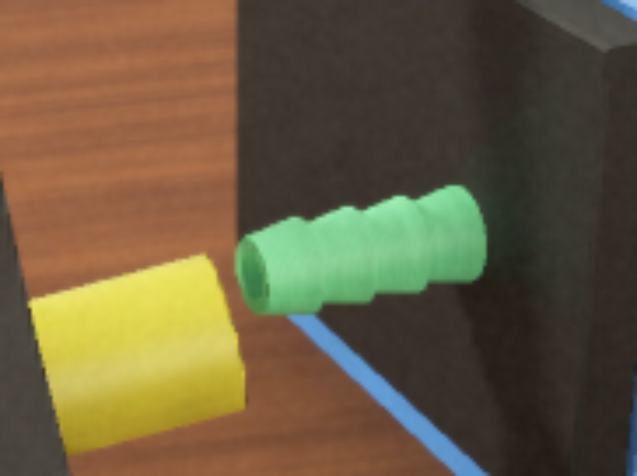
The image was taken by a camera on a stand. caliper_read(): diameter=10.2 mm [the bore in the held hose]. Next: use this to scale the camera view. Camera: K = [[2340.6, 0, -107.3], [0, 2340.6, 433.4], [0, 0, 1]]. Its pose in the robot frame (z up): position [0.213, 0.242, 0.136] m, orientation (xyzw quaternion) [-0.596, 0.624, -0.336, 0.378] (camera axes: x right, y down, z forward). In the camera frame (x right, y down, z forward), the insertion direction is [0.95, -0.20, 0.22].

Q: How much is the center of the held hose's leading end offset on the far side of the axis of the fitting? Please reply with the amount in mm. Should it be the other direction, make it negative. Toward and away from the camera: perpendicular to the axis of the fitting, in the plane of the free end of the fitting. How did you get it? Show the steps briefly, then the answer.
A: Leading end at (226, 331), fitting at (252, 275)
Gap along the axis ≈ 4.2 mm
Pushed straight on, it lands at (265, 323)
Its miss has a component of 3.9 px towards the camera
Scale that way ≈ 3.91 px/mm
Offset = 3.9 / 3.91 = 1.0 mm
Final answer: -1.0
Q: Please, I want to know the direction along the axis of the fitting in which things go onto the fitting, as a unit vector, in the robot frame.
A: [0.29, -0.96, 0.00]
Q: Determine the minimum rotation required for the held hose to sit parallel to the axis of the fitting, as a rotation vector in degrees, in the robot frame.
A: [10, 3, 12]
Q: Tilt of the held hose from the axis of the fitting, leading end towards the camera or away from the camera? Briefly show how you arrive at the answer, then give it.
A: If it were straight, the held hose would be seen about 69° from end-on
It's seen about 84° from end-on
Its back end leans 84 - 69 = 15° away from the camera, so its leading end points towards the camera
Final answer: towards
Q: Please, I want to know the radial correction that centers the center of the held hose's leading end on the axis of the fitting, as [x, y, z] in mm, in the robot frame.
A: [3.0, 0.9, 3.7]
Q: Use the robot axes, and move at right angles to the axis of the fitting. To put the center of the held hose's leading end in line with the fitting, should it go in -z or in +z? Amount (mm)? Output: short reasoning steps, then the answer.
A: Move down in the image ≈ -4.8 mm, along [-0.46, -0.14, -0.88]
Move away from the camera ≈ 1.0 mm, along [0.84, 0.25, -0.48]
z: -4.8 × -0.88 + 1.0 × -0.48 = 3.7 mm
Final answer: +z, 3.7 mm
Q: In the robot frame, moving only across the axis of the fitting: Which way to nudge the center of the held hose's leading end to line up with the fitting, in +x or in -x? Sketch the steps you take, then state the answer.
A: Move down in the image ≈ -4.8 mm, along [-0.46, -0.14, -0.88]
Move away from the camera ≈ 1.0 mm, along [0.84, 0.25, -0.48]
x: -4.8 × -0.46 + 1.0 × 0.84 = 3.0 mm
Final answer: +x
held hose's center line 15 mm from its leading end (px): (76, 371)
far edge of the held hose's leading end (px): (217, 331)
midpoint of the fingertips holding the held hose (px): (5, 442)
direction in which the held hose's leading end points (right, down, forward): [0.97, -0.26, -0.04]
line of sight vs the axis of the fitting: 68 deg
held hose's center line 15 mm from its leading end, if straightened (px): (81, 361)
